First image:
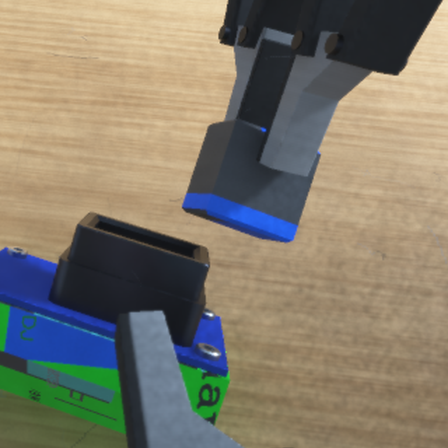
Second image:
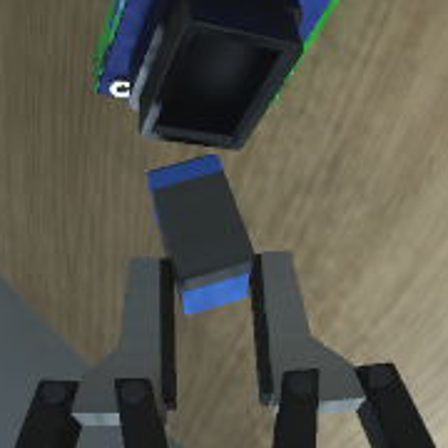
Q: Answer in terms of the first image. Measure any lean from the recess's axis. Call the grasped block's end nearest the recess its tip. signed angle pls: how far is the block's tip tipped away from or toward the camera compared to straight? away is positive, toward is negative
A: -13°

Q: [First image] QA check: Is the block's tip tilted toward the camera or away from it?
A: The tip is tilted 13° toward the camera.

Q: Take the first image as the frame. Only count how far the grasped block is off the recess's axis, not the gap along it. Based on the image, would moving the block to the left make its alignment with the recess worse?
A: No
